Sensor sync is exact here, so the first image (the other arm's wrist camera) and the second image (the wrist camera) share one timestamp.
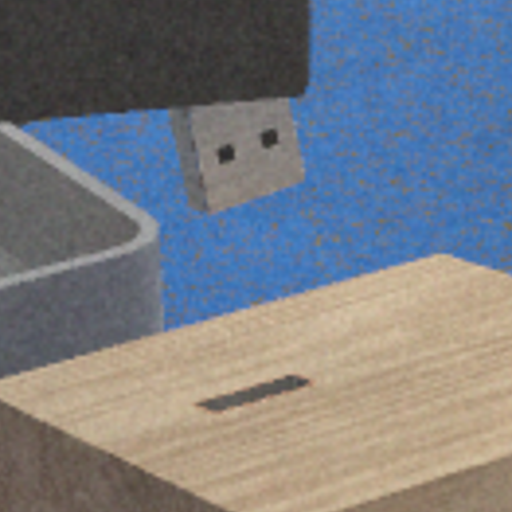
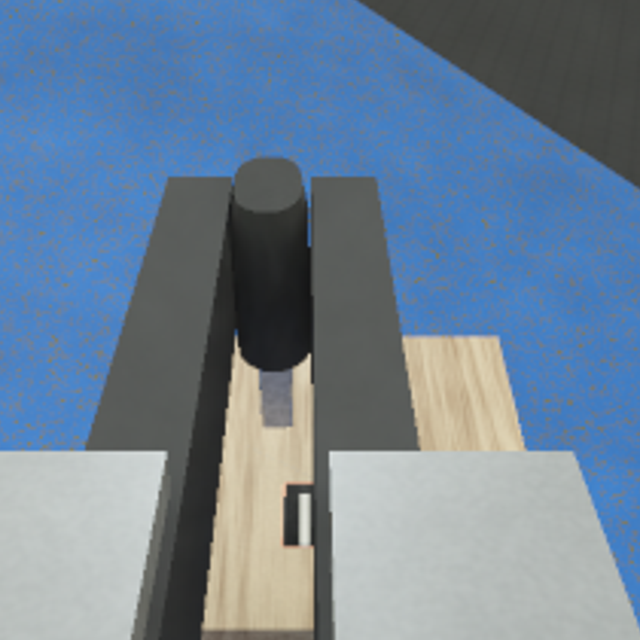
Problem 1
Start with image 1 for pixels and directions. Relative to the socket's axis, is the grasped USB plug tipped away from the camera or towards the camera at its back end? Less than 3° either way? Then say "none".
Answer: none
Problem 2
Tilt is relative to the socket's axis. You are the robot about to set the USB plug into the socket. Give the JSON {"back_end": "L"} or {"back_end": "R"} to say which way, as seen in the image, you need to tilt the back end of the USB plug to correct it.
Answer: {"back_end": "R"}
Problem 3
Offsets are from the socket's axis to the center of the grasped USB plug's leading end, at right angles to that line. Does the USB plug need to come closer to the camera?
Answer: Yes.
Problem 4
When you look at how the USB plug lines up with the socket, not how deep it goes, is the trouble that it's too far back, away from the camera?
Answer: Yes
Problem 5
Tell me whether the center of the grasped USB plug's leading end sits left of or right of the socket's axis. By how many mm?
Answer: right, 2.0 mm
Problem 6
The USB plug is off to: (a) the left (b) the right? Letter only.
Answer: b
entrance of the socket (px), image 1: [255, 393]
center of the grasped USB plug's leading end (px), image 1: [248, 195]
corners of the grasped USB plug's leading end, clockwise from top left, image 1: [188, 210], [286, 174], [307, 180], [209, 216]
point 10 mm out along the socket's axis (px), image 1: [243, 302]
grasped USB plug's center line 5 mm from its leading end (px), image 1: [238, 149]
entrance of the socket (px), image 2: [299, 514]
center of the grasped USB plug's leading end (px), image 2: [278, 396]
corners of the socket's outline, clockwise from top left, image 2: [284, 483], [314, 483], [315, 547], [283, 547]
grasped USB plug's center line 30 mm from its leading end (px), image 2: [270, 236]
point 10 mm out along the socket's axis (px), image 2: [299, 466]
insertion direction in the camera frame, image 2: [0.00, 0.88, 0.47]
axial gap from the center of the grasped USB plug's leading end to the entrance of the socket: 20.2 mm
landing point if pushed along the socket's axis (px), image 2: [280, 494]
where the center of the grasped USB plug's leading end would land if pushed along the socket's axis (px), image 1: [272, 378]
